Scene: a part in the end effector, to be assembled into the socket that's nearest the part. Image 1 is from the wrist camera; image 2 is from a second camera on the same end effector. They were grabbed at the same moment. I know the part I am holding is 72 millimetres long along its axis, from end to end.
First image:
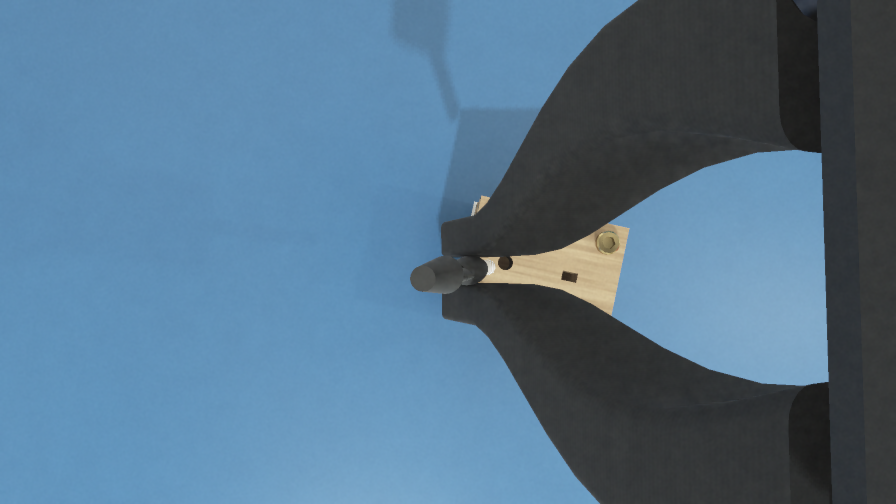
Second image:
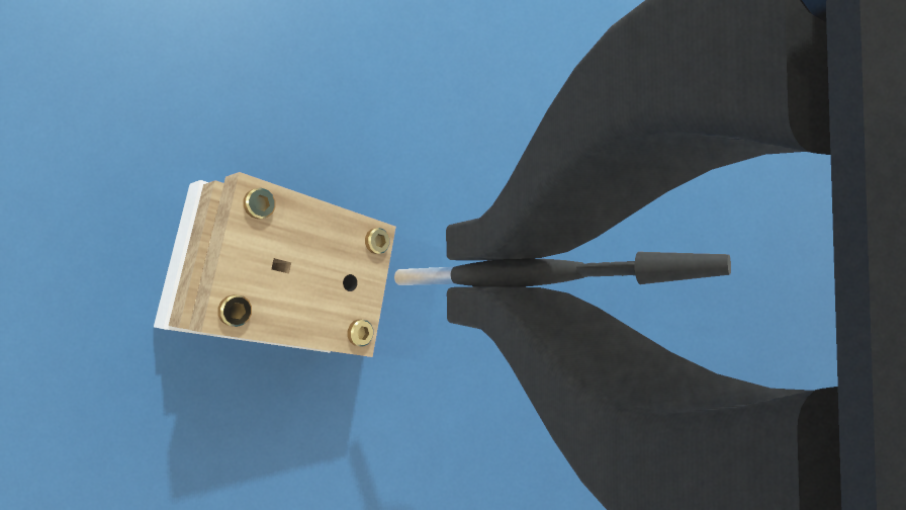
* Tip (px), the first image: (488, 267)
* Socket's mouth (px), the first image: (505, 262)
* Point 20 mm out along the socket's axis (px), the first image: (515, 261)
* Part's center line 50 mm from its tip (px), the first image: (453, 273)
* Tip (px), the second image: (399, 277)
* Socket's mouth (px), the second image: (350, 282)
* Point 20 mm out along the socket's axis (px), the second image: (399, 283)
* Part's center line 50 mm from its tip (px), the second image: (601, 269)
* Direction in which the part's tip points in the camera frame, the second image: [-0.82, 0.05, 0.57]
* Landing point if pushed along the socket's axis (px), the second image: (370, 277)
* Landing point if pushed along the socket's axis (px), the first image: (484, 267)
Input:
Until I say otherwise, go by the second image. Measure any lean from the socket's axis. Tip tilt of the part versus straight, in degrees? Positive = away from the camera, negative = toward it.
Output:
-12°
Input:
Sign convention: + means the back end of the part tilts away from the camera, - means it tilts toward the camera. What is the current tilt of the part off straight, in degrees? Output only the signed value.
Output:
+12
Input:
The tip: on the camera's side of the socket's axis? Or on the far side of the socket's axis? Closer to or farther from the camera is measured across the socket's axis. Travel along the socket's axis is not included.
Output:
Far side
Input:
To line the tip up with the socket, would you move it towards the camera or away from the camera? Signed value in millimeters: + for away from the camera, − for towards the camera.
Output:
-6.0
